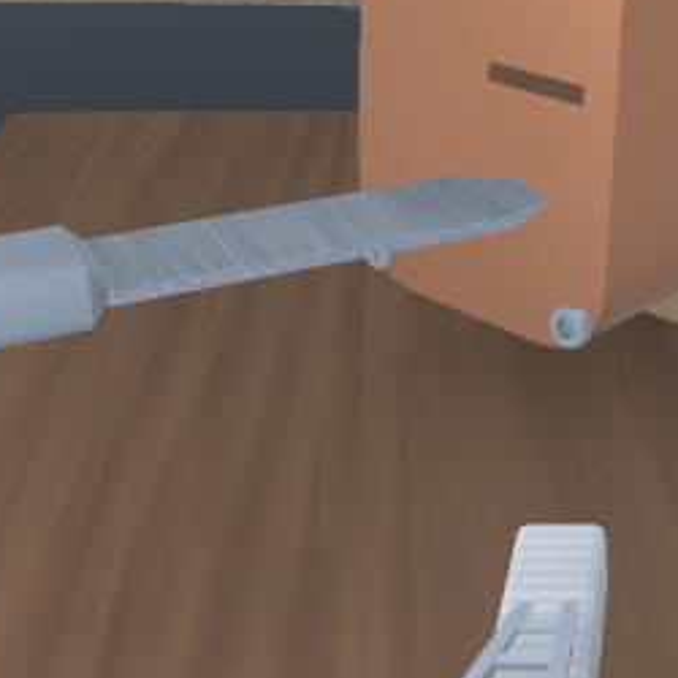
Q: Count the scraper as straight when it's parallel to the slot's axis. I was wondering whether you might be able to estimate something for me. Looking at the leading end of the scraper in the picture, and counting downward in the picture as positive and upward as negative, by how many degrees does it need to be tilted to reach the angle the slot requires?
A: -7.9°
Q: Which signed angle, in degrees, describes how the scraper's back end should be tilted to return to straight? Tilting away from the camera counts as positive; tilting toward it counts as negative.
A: -17.0°
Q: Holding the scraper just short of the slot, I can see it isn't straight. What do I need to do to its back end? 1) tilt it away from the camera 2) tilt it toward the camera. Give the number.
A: 2
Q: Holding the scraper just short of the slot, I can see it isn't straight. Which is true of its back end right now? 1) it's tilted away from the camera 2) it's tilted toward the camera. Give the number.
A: 1
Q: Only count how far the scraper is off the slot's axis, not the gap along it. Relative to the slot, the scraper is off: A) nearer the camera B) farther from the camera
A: B
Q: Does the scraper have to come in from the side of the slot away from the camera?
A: Yes
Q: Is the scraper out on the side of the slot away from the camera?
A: Yes
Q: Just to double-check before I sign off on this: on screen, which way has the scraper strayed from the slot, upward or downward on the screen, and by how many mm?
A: Downward, 14.8 mm
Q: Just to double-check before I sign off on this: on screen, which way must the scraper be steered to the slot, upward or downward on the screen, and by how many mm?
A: Upward, 14.8 mm
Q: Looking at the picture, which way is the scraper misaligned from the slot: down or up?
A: Down
